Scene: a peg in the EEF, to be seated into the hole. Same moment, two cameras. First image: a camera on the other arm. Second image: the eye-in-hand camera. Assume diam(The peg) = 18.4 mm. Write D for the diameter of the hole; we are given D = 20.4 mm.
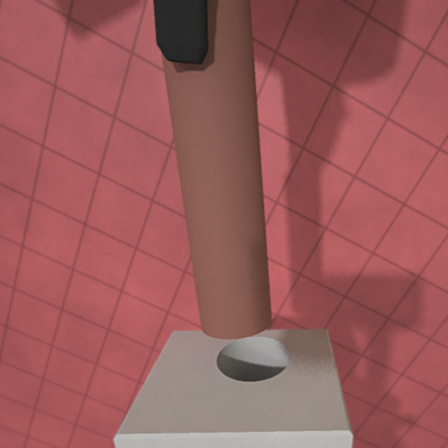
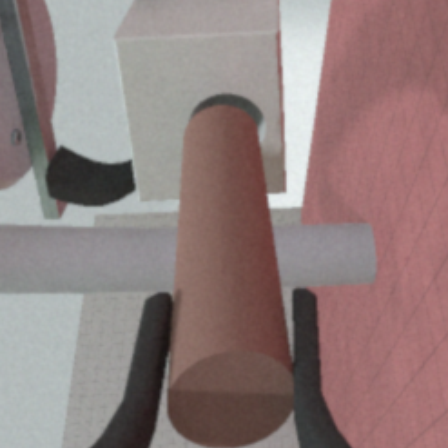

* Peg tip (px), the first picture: (237, 322)
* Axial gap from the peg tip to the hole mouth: 11.4 mm
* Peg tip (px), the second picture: (221, 138)
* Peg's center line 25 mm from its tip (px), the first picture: (227, 227)
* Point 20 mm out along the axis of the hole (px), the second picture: (221, 172)
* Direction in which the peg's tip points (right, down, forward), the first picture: [0.05, 0.95, 0.32]
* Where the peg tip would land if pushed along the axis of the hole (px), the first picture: (239, 357)

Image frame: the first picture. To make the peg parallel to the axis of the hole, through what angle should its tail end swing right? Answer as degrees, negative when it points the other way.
+2

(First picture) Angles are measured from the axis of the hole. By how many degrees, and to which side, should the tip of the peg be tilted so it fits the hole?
2° to the left
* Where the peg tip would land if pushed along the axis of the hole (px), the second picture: (224, 115)
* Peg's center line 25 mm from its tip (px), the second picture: (224, 199)
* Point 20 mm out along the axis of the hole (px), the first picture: (250, 292)
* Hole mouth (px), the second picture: (227, 127)

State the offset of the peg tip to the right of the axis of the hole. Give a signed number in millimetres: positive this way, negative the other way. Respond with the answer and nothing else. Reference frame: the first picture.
-3.8

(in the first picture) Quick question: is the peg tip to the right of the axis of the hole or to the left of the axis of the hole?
Left
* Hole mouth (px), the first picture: (253, 356)

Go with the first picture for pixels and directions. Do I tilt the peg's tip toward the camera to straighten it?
No.

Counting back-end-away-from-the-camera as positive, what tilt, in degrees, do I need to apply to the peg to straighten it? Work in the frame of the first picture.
-6 degrees
